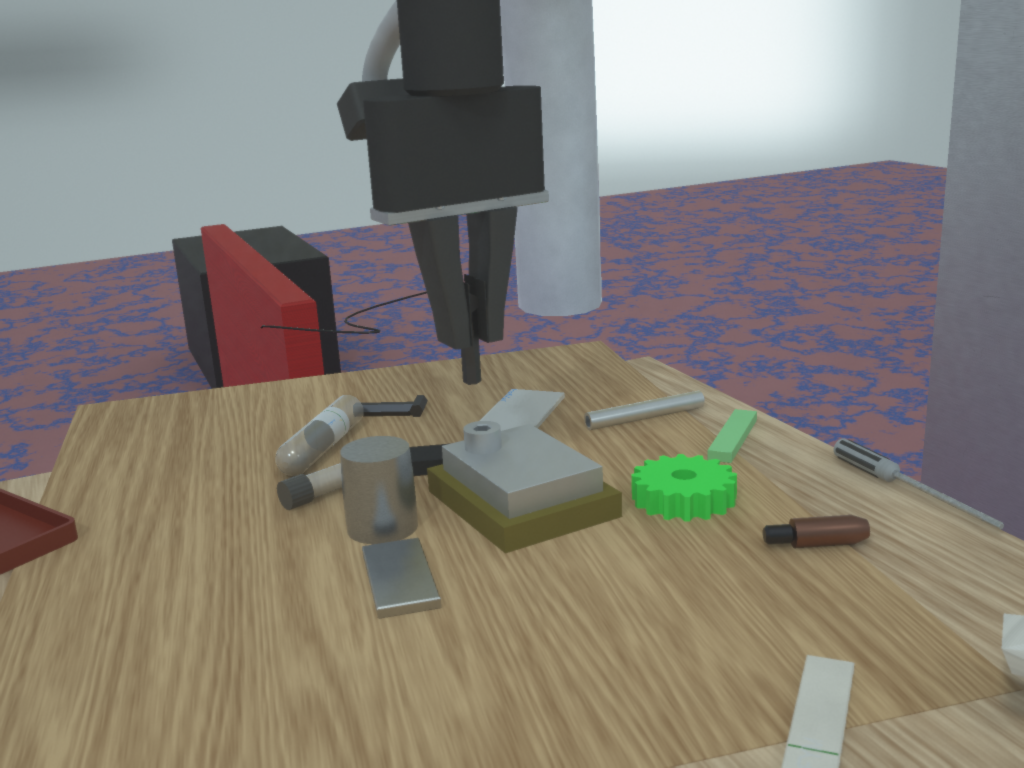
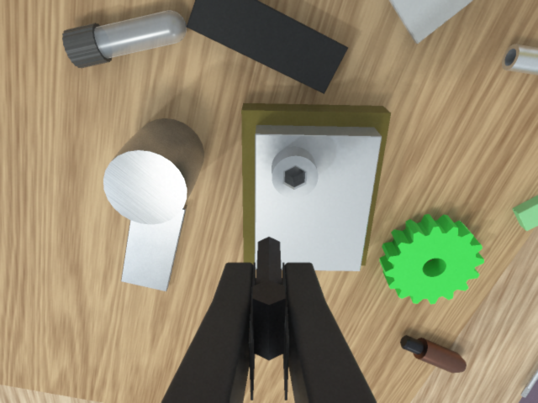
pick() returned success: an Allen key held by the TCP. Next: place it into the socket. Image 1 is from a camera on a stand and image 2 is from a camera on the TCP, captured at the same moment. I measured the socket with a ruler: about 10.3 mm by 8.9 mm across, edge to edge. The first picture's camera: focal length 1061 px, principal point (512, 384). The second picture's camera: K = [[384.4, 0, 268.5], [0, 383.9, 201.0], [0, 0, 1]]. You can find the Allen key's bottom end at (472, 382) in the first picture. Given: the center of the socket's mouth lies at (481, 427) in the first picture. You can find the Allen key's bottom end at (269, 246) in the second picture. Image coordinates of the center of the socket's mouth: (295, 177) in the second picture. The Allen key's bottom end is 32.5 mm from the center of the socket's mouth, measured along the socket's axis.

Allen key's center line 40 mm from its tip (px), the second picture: (269, 324)

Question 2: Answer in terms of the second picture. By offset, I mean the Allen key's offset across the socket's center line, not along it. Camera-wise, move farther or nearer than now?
Nearer

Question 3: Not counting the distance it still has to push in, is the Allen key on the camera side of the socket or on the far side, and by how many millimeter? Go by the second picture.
On the far side, 13 mm.
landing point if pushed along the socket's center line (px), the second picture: (269, 205)
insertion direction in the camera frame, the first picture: [0.05, 0.94, 0.33]
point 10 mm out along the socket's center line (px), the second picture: (296, 187)
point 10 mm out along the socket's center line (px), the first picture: (480, 410)
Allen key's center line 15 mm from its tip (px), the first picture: (470, 355)
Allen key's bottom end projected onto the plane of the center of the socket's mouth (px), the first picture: (476, 440)

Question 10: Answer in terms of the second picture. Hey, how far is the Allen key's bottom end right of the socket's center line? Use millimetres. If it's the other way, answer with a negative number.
-12

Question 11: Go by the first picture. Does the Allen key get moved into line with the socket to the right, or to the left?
right

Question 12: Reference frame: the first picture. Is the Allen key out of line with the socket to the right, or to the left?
left
